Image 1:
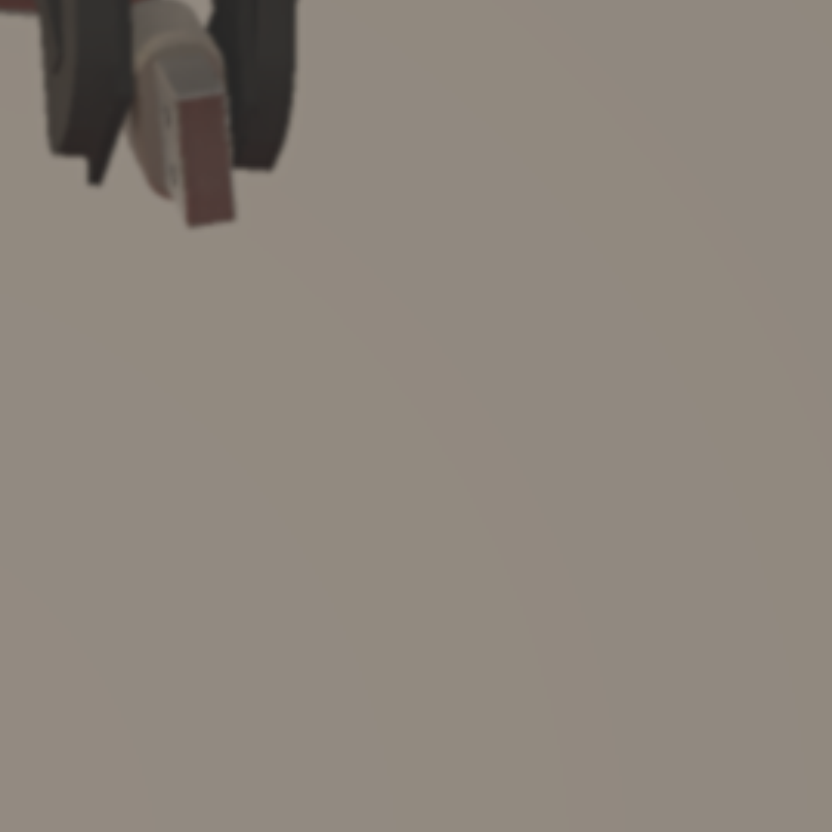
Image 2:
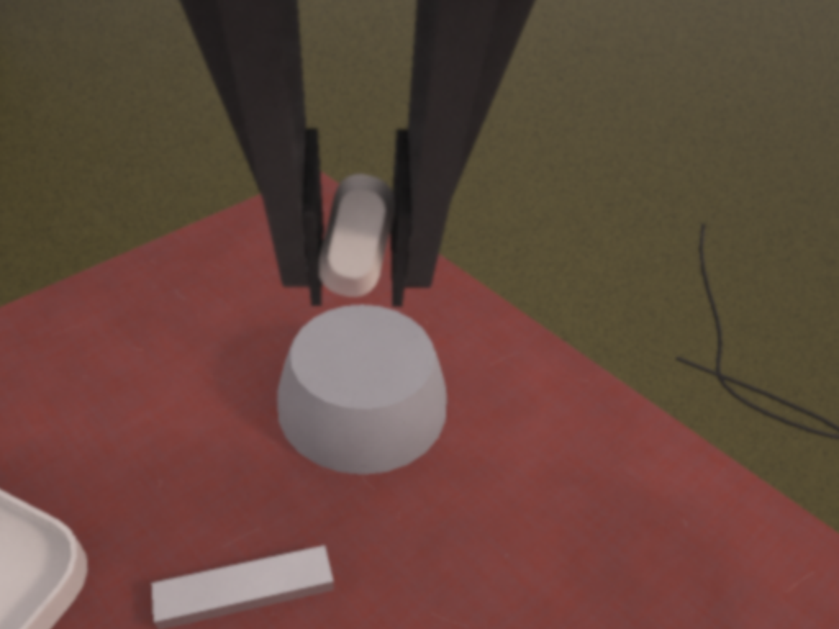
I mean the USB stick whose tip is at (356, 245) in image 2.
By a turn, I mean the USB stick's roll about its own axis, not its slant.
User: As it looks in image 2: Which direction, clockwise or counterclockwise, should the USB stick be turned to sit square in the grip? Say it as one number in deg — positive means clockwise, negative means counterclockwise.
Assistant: -14
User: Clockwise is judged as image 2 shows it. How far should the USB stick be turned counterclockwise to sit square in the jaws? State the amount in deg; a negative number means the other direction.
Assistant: 14
